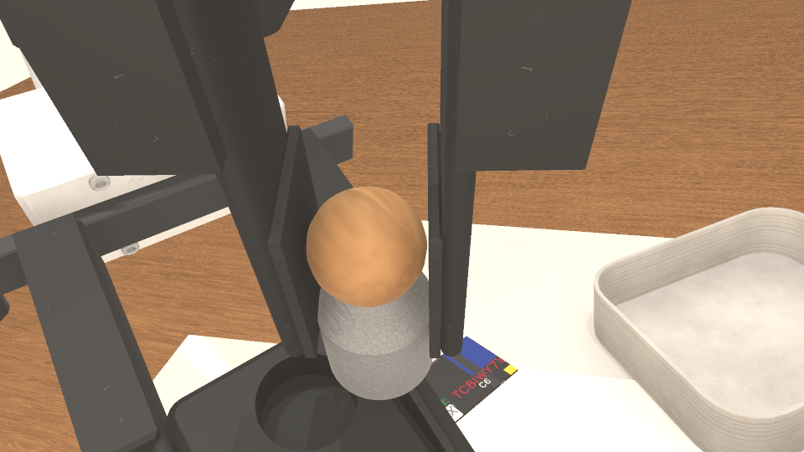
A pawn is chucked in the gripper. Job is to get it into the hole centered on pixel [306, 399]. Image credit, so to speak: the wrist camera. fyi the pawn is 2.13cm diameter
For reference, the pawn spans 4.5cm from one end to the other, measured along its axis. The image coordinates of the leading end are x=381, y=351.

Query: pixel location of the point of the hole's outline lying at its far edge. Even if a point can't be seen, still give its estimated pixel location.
x=308, y=353
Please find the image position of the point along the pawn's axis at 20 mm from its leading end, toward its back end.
x=374, y=299
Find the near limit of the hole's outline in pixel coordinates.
x=305, y=451
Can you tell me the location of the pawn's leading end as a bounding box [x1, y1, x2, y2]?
[331, 308, 431, 398]
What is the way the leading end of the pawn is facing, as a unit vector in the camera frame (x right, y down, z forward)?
[0.04, 0.62, 0.79]
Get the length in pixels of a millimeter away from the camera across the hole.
4.6
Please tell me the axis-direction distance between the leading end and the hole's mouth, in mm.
12
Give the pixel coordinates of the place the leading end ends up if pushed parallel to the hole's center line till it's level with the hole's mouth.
x=378, y=375
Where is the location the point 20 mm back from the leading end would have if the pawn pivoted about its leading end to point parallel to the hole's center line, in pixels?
x=386, y=301
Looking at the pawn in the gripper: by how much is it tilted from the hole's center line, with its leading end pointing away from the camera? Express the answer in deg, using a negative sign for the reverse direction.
-1
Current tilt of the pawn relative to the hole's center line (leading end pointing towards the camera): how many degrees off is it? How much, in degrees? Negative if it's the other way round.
1
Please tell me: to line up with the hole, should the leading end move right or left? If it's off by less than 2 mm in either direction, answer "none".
Left
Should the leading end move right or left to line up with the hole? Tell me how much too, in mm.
15 mm left
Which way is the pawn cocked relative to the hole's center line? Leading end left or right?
Right
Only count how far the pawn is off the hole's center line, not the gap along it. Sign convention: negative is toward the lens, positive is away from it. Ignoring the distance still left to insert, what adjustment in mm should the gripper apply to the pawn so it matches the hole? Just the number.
-5
